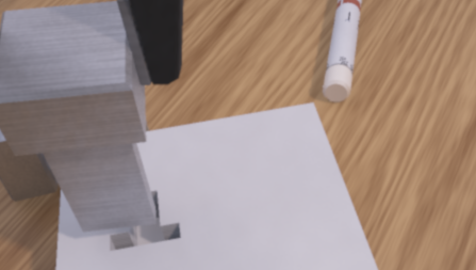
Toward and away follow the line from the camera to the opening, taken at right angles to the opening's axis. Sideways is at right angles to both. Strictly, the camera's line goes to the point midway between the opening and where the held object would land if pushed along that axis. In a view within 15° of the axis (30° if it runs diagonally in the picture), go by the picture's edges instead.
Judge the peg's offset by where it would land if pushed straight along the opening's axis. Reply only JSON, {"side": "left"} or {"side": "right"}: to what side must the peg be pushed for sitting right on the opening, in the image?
{"side": "right"}
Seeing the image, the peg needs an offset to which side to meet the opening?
The right
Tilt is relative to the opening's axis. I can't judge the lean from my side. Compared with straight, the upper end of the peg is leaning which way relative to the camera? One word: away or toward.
toward
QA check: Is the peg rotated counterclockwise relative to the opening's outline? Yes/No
No
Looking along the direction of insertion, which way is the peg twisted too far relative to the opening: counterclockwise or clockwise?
clockwise
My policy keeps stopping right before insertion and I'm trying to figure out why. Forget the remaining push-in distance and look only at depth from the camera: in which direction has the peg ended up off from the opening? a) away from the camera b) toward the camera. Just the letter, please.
a
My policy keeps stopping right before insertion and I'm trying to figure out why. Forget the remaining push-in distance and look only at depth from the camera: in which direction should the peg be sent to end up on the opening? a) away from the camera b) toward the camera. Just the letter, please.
b
